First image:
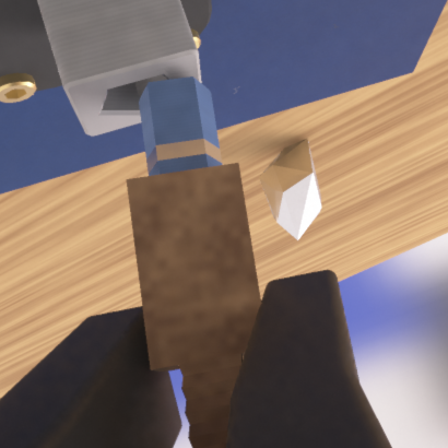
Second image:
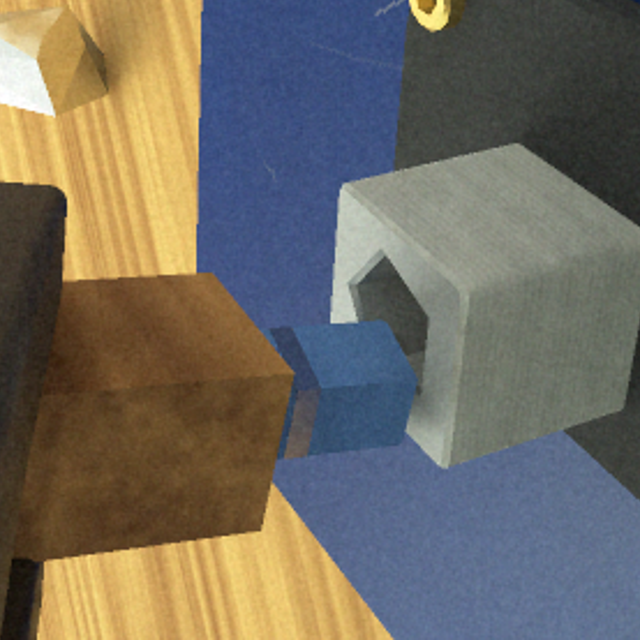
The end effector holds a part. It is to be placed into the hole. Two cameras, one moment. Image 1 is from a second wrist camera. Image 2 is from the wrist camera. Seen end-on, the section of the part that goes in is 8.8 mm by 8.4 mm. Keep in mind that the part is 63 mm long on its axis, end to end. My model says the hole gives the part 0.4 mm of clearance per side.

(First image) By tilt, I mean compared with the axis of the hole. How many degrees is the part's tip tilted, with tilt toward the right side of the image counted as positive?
10°
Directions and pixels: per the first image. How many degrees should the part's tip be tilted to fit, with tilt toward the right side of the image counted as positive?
-10°
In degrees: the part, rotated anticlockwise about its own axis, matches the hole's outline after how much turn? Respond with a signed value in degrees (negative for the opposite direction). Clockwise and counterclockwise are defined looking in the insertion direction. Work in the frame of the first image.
-2
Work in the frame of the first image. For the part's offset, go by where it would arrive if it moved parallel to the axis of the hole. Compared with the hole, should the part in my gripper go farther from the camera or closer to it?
It should go farther from the camera.
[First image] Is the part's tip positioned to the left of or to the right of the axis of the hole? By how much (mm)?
4 mm right
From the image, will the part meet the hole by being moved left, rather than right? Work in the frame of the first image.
Yes
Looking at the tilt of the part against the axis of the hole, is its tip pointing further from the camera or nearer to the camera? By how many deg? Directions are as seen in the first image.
3° nearer
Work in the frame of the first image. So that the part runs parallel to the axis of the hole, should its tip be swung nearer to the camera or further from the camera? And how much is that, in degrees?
3° further
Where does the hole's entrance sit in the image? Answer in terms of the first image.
(140, 97)
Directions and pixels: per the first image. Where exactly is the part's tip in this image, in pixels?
(173, 90)
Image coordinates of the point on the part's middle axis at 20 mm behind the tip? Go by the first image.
(197, 250)
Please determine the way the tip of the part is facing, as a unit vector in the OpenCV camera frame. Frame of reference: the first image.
[-0.19, -0.96, 0.23]
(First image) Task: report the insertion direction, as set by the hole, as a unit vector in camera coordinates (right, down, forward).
[-0.35, -0.90, 0.25]
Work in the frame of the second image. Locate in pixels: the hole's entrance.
(388, 322)
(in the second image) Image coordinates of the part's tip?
(385, 382)
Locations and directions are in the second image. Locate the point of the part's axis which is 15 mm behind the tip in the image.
(197, 400)
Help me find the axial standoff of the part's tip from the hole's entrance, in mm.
1
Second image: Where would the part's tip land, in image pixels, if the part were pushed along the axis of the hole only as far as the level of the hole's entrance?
(395, 379)
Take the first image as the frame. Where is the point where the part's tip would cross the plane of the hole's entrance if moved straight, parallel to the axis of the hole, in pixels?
(171, 83)
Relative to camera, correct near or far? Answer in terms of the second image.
Near
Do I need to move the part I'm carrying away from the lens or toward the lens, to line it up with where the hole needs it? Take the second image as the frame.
I need to move it toward the lens.
